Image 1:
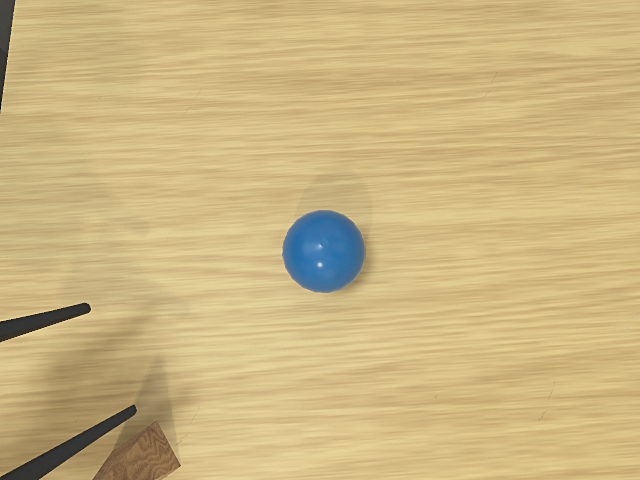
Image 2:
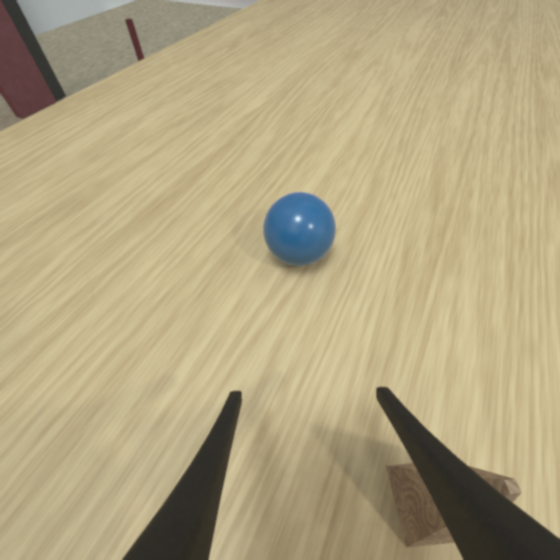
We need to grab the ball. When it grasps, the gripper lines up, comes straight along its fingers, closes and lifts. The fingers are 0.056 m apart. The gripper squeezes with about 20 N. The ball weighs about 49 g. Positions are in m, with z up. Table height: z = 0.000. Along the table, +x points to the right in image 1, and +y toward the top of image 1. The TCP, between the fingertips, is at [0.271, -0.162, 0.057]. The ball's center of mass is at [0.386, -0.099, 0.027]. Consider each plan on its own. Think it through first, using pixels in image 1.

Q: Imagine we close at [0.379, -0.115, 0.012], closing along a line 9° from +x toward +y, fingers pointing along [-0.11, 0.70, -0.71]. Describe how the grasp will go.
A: Open fingertips: [272, 285] and [352, 272]
Their height above the table: 0.012 m
Way in: a finger hits the ball at [355, 274].
Answer: A finger hits the ball on the way in.

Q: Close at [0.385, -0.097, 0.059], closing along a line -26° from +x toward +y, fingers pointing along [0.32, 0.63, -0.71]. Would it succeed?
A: Open fingertips: [279, 216] and [367, 259]
Their height above the table: 0.059 m
Way in: clear.
Between the pads: nothing. They close 0.004 m short of it.
Answer: No.
